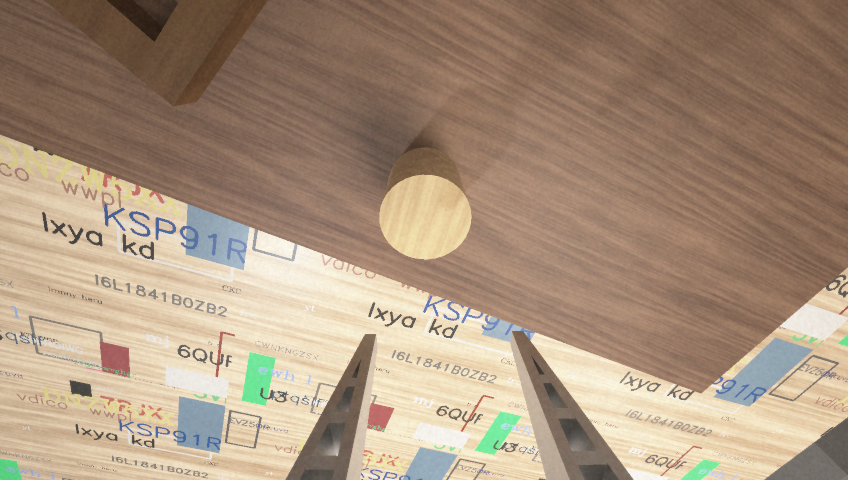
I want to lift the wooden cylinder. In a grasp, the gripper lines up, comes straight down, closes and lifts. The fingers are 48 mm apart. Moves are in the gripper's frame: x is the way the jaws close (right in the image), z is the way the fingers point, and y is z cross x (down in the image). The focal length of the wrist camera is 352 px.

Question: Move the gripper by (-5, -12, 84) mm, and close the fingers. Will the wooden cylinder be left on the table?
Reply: No
